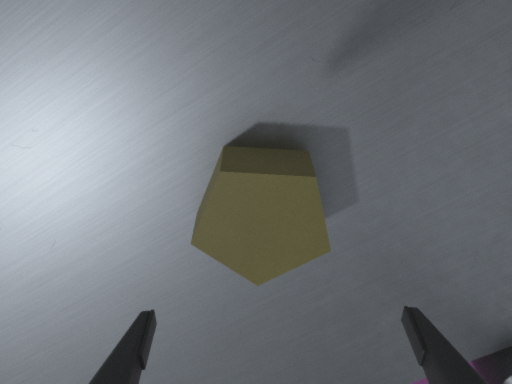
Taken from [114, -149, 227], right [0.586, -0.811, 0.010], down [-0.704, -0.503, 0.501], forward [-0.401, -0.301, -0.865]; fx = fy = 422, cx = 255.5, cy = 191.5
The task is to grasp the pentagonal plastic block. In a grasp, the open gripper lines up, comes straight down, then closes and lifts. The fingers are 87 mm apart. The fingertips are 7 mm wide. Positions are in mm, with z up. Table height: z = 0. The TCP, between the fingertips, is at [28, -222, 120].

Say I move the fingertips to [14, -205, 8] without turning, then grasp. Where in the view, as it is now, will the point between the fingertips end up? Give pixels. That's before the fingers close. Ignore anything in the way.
[230, 172]

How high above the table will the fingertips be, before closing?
8 mm

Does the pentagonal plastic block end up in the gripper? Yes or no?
No
